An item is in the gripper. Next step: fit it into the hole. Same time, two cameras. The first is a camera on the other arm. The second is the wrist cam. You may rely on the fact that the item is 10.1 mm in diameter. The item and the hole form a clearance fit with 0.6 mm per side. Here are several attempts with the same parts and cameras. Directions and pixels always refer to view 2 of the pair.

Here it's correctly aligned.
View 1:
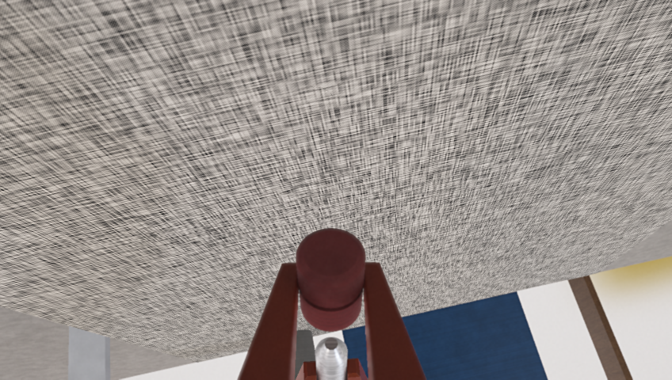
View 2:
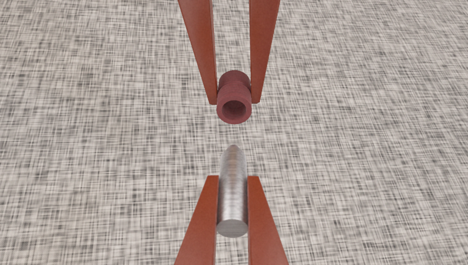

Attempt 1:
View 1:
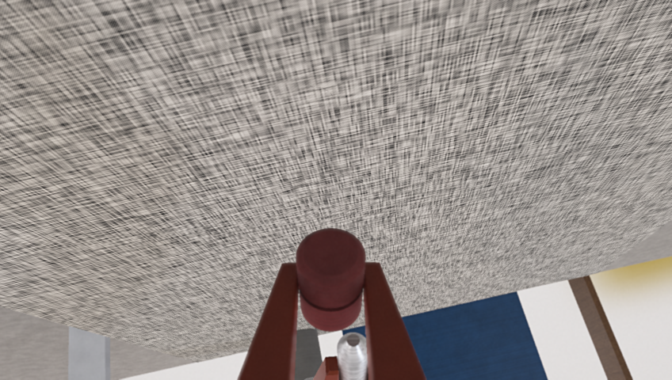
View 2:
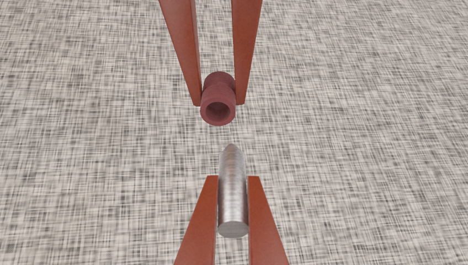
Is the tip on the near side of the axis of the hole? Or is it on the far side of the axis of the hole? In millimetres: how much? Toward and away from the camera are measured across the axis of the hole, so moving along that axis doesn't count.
0 mm
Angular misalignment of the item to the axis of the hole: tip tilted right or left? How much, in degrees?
1.7° left
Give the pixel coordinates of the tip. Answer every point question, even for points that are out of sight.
(231, 147)

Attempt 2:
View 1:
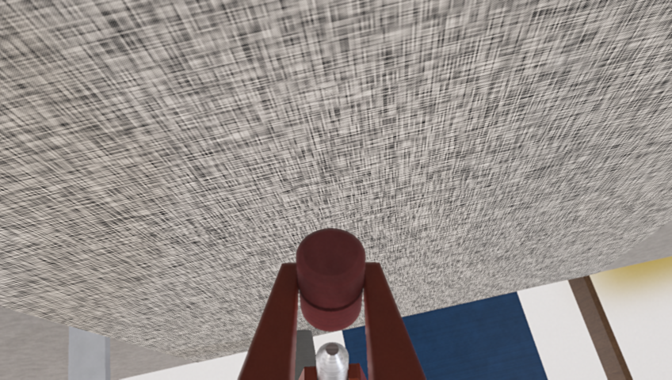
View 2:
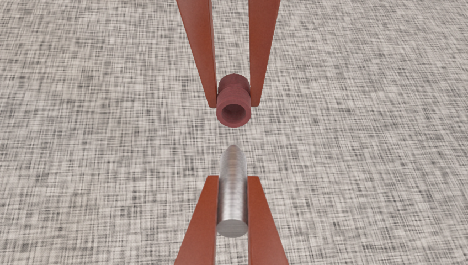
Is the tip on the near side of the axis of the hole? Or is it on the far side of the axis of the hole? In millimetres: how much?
2 mm to the near side
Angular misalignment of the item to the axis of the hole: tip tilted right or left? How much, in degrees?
0.0°
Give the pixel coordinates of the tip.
(233, 148)

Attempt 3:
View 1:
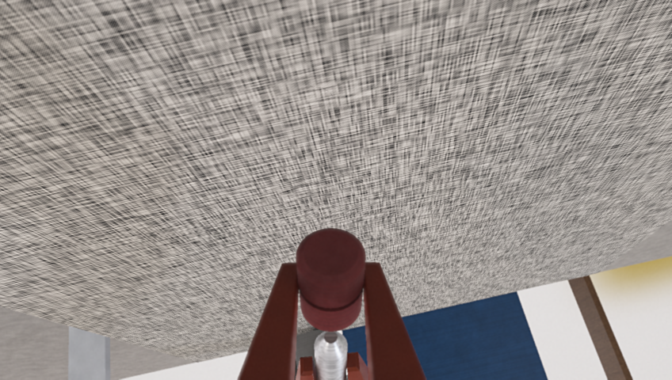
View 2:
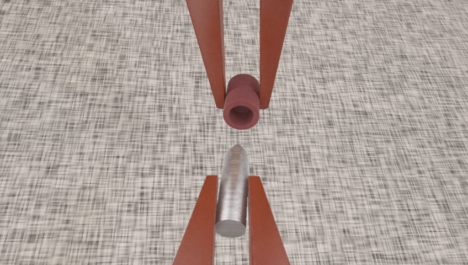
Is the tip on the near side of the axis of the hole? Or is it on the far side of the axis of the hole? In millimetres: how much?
0 mm
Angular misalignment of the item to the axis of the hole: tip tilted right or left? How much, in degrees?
0.1° left
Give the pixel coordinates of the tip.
(237, 147)
